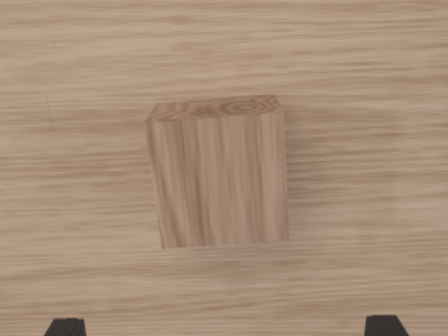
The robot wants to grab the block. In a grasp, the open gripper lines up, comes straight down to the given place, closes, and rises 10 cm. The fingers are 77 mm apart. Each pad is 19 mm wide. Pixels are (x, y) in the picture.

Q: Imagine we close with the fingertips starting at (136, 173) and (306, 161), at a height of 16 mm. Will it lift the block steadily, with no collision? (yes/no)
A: yes
